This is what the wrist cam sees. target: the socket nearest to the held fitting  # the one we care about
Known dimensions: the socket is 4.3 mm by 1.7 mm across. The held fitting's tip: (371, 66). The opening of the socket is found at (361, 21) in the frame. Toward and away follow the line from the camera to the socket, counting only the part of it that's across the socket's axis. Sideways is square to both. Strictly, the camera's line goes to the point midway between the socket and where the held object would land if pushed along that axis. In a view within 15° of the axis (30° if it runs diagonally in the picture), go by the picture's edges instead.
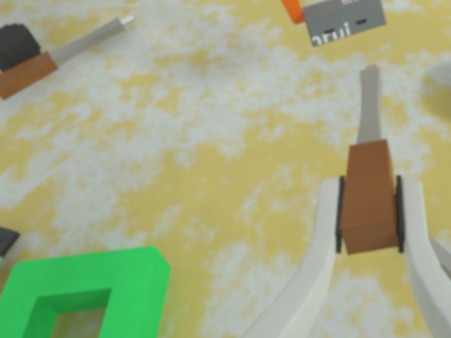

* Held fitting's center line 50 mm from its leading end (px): (370, 173)
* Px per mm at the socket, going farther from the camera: 2.3
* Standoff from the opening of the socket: 40.3 mm
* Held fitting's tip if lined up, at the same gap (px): (383, 65)

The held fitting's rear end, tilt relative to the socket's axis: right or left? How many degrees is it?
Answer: Left, 12.5°

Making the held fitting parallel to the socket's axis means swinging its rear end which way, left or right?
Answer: Right

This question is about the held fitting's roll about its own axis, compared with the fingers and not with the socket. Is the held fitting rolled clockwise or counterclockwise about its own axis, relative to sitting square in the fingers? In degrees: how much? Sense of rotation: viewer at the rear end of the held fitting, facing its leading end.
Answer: Can't tell exactly from this view: somewhere between 14.0° clockwise and 19.0° counterclockwise. A closer look or another angle would help.

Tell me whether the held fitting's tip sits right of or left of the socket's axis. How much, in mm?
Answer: Left, 3.8 mm

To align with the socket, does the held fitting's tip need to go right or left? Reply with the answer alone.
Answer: Right

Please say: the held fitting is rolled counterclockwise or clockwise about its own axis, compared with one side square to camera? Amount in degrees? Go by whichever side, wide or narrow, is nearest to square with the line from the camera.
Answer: Unclear from this view: probably between 16.0° clockwise and 16.0° counterclockwise. I'd look again from closer, or from another side.

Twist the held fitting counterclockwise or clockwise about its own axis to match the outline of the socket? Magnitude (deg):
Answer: Hard to tell from this view: probably between 15.0° clockwise and 18.0° counterclockwise. A closer look or another angle would help.
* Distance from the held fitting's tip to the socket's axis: 4.2 mm
